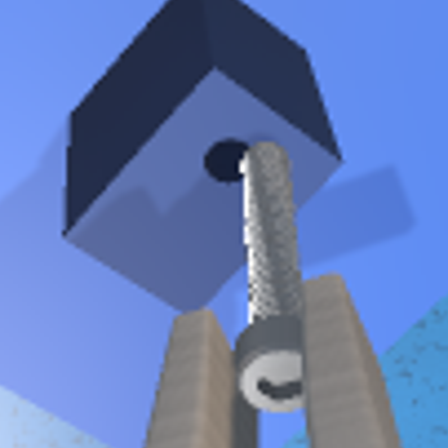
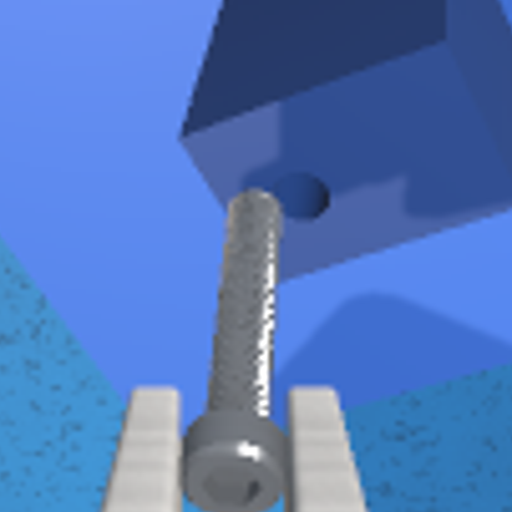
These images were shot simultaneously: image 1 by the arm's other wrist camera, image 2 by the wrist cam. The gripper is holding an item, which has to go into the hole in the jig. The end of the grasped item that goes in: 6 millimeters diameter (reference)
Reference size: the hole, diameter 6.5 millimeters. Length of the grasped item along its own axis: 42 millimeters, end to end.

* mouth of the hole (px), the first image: [229, 160]
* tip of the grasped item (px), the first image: [265, 160]
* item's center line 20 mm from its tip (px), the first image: [272, 253]
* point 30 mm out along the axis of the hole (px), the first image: [252, 293]
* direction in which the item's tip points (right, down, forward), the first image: [-0.05, -0.68, 0.73]
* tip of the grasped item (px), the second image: [254, 210]
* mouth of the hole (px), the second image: [300, 196]
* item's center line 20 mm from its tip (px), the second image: [245, 327]
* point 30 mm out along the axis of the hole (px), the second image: [267, 380]
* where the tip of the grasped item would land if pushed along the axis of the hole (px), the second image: [258, 193]
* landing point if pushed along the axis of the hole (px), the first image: [263, 147]

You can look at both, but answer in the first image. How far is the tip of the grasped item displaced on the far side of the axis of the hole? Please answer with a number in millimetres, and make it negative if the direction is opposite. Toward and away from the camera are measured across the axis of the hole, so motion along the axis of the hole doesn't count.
-1

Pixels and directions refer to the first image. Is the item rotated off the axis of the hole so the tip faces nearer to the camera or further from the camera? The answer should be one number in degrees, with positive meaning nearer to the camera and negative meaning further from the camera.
2

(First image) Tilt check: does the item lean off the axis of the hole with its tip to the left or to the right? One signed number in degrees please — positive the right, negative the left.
4

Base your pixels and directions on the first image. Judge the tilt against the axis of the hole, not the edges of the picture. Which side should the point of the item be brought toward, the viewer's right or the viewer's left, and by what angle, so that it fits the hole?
The viewer's left, 4°

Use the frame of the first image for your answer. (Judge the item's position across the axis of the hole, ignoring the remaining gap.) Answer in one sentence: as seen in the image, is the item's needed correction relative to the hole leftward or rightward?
Its needed correction is leftward.

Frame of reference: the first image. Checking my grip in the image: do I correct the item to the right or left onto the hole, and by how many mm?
Left, 5 mm

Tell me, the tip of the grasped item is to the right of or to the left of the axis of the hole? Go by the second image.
left

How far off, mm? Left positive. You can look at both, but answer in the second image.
5 mm

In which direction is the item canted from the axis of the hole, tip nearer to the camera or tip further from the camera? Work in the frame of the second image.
further
